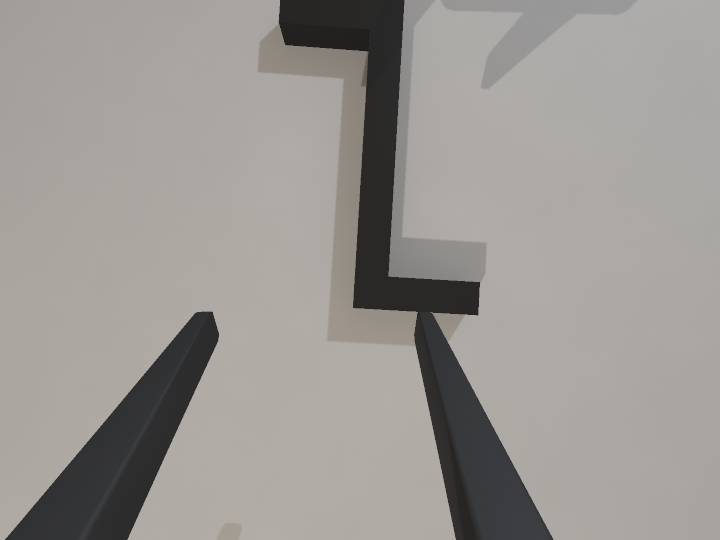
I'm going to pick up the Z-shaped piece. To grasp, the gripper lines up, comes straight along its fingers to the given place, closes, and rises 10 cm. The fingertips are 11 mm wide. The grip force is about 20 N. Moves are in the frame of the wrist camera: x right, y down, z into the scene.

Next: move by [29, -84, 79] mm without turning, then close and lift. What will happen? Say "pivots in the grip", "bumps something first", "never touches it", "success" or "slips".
success
